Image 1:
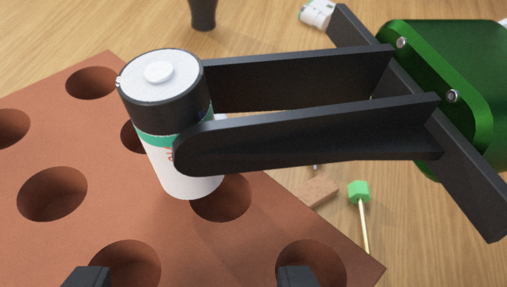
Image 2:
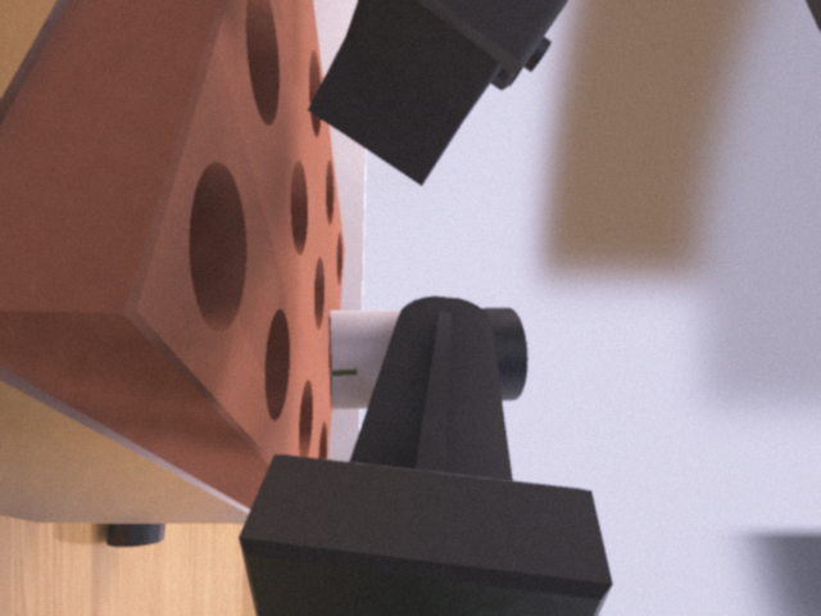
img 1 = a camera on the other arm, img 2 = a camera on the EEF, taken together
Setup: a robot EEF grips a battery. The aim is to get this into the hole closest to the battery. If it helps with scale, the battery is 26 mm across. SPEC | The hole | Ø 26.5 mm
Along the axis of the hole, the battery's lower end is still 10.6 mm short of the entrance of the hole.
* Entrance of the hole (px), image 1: (220, 193)
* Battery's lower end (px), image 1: (193, 172)
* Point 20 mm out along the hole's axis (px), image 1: (220, 164)
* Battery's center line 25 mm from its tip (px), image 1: (178, 130)
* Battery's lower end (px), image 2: (329, 360)
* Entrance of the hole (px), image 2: (278, 364)
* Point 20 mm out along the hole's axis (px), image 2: (362, 365)
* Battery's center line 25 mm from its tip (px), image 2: (423, 356)
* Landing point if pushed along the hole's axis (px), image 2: (288, 359)
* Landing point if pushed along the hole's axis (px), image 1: (194, 187)
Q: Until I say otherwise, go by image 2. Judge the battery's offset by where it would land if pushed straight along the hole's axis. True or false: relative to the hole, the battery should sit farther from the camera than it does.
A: False
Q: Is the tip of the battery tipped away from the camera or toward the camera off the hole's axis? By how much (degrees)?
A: 7.8 degrees toward
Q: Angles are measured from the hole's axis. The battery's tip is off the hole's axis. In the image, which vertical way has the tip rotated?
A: Down
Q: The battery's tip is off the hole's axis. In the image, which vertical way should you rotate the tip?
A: Up
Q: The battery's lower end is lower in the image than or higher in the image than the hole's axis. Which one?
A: Higher
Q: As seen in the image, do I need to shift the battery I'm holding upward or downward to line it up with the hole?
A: downward
